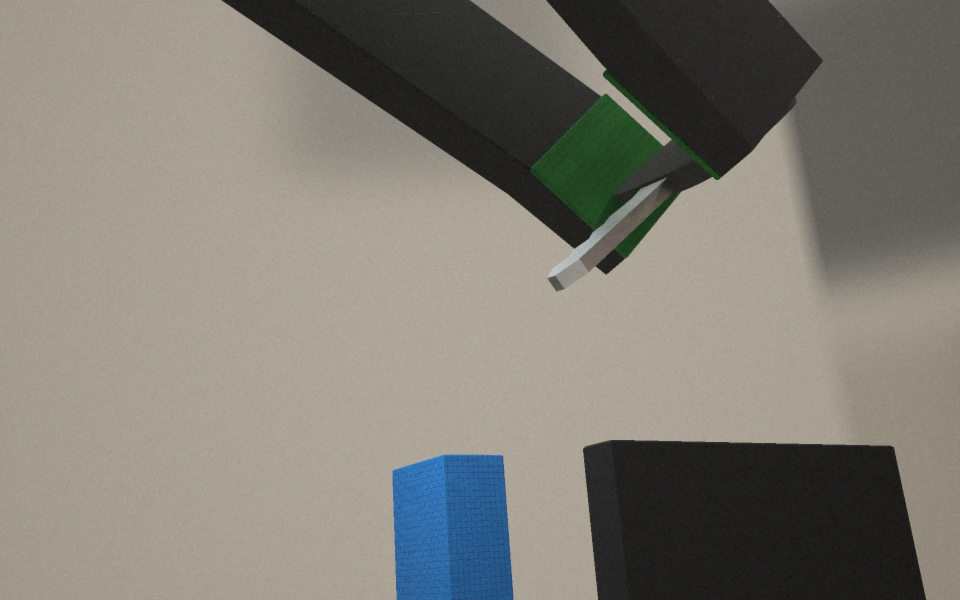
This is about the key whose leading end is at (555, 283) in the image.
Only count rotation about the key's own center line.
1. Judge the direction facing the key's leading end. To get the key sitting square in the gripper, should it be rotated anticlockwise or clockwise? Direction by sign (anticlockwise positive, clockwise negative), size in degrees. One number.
14
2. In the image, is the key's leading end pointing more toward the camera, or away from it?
toward
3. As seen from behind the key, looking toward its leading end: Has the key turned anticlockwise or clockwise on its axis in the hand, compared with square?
anticlockwise
